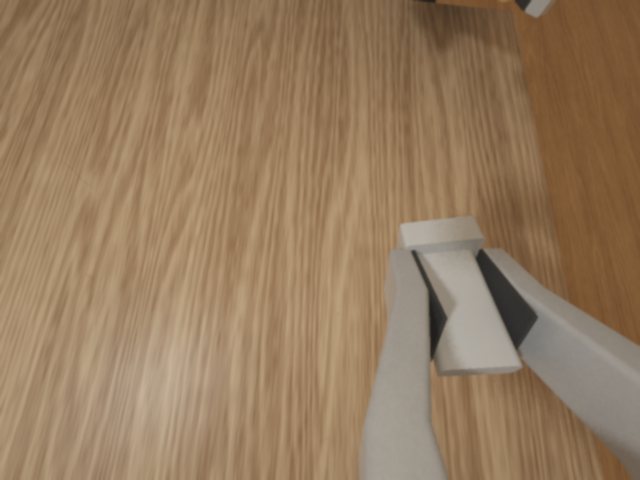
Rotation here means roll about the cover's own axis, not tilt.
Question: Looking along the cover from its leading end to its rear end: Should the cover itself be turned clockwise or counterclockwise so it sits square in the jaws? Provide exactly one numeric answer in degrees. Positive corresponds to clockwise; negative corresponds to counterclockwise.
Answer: -7.7
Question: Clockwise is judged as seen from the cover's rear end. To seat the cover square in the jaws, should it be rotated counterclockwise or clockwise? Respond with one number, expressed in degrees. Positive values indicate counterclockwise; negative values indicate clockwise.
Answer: -7.7
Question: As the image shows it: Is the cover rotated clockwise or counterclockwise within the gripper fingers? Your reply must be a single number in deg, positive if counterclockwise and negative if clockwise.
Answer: +7.7
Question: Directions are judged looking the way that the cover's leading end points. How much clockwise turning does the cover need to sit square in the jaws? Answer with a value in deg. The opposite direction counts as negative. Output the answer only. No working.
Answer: +7.7
